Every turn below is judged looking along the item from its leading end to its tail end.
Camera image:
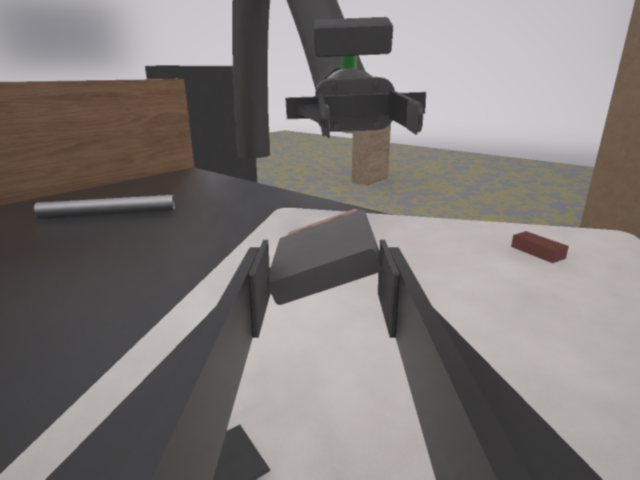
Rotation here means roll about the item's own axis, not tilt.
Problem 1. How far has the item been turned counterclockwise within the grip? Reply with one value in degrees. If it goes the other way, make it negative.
-20
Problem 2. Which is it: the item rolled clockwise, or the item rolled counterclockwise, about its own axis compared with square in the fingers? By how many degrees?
clockwise, 20°
